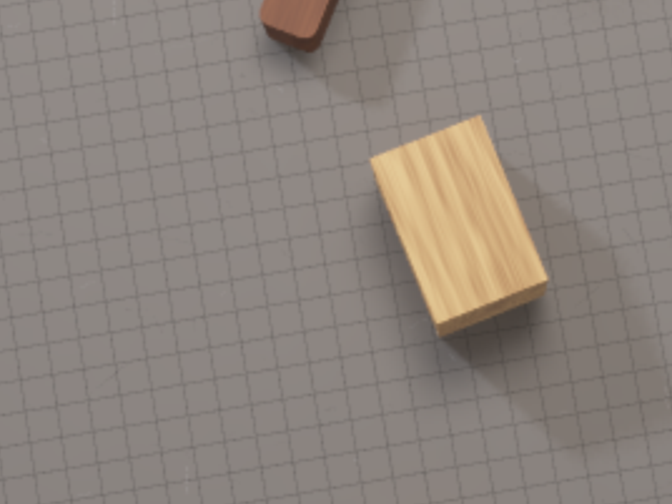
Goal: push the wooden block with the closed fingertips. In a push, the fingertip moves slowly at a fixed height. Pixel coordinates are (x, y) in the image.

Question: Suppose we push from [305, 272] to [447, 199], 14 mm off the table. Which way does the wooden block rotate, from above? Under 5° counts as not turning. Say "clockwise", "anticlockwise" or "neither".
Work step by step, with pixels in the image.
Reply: In the image, it goes mostly right.
The center of mass is at [459, 228].
The push's line passes above the center of mass.
Pushing right, above the center of mass, turns it clockwise.
Answer: clockwise
